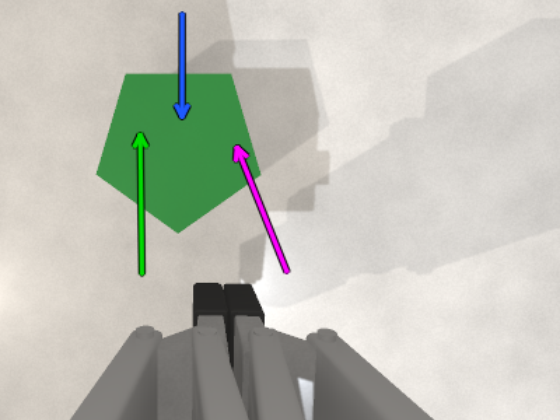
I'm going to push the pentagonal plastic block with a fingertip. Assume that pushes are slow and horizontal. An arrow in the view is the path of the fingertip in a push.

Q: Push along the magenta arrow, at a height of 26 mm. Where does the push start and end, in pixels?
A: From [286, 271] to [237, 147]

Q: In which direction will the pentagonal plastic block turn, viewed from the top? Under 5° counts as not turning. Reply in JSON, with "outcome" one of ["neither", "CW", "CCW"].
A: {"outcome": "CCW"}
